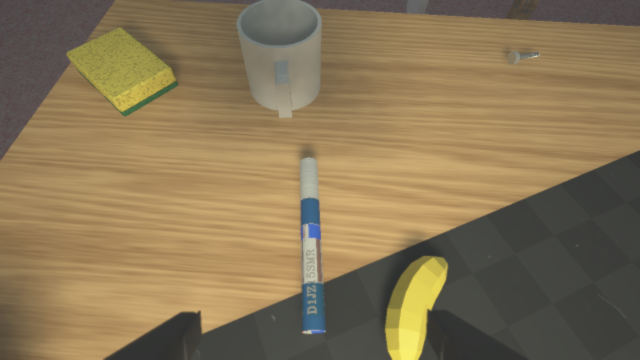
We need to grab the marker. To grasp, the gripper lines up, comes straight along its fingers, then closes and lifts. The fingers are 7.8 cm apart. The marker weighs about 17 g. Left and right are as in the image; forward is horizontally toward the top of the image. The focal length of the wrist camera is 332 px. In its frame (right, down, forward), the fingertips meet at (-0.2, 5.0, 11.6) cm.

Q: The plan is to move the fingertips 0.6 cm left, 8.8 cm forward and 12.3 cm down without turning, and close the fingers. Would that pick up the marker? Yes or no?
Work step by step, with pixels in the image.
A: Open fingertips: (259, 230) and (356, 230)
Their height above the table: 0.7 cm
Way in: clear.
The fingers overlap it by 1.6 cm from their tips.
Width at the pads: 1.5 cm
Once gripped, the pads press on it head-on.
Weight: about 17 g
Center of mass: (310, 235)
The pads can hold that.
Answer: Yes

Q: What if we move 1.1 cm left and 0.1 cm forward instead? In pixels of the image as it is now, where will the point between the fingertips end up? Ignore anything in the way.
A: (284, 319)
